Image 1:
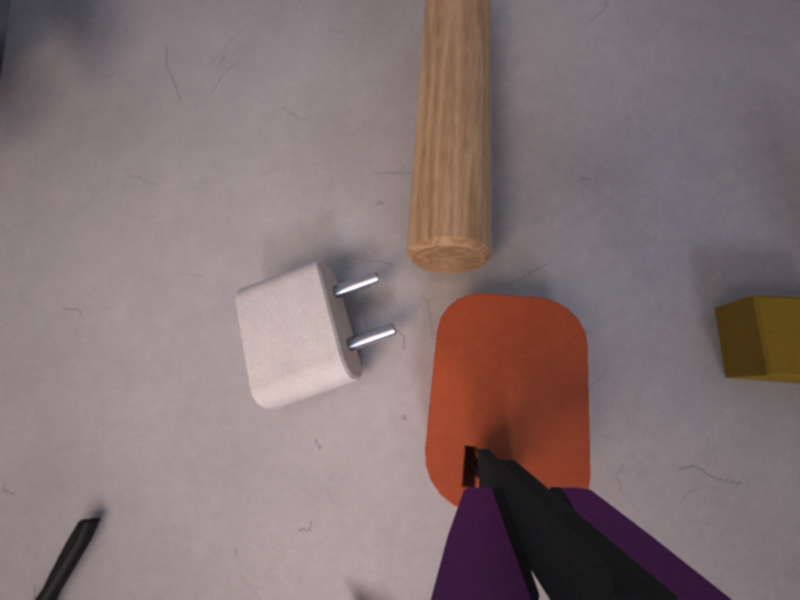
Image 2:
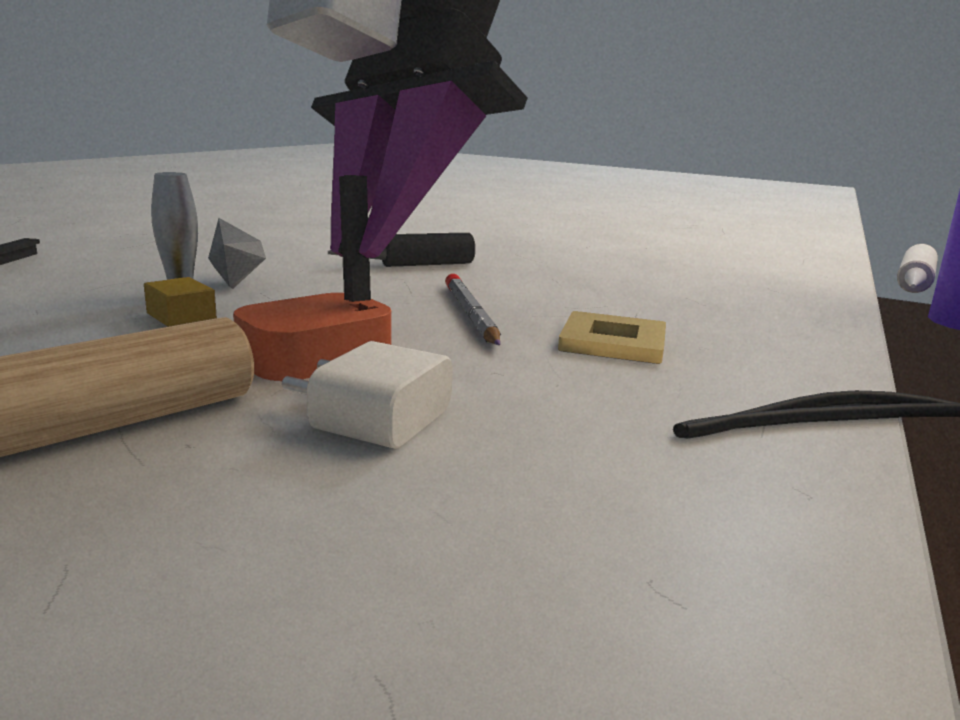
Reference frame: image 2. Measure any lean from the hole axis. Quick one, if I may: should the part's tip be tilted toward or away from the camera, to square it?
Away
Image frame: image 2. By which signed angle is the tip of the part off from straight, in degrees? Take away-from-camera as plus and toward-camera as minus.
-10.3°
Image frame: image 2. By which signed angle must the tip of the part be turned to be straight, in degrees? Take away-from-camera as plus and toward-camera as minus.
+10.3°
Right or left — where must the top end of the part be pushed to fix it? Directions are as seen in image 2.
It must be pushed to the right.
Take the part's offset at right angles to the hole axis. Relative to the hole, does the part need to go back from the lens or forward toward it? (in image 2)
Forward toward the lens, 2.2 mm.
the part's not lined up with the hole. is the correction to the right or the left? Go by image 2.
to the right
